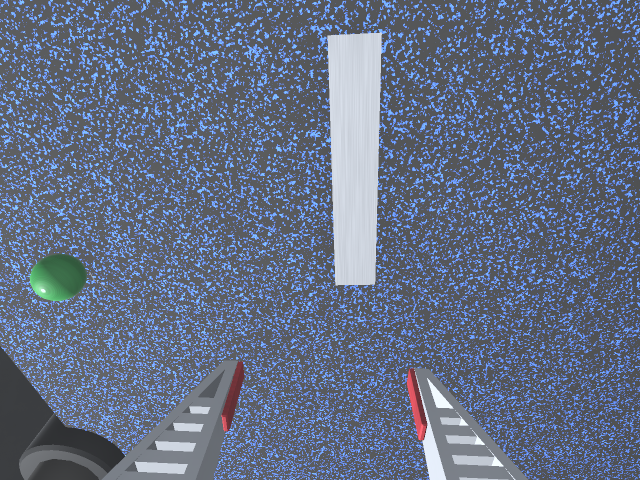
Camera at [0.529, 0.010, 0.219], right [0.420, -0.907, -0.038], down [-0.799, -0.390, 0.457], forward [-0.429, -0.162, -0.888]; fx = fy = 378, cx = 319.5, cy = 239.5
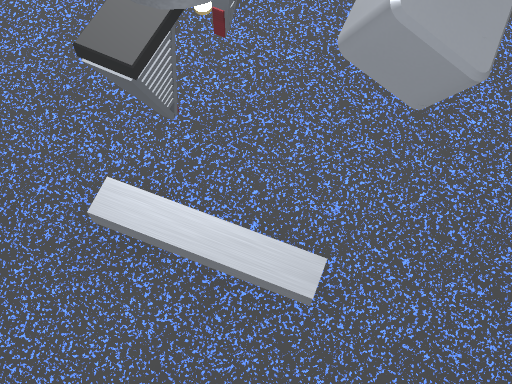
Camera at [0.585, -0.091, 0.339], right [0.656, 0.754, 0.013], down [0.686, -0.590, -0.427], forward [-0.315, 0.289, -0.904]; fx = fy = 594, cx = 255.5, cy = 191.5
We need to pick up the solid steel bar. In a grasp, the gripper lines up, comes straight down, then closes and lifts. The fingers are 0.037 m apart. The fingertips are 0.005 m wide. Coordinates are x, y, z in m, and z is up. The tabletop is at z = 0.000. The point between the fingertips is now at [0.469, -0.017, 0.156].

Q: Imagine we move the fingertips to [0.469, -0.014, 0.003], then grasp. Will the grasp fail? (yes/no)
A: yes

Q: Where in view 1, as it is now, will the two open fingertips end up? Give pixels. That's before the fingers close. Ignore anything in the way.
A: [296, 168] and [359, 170]
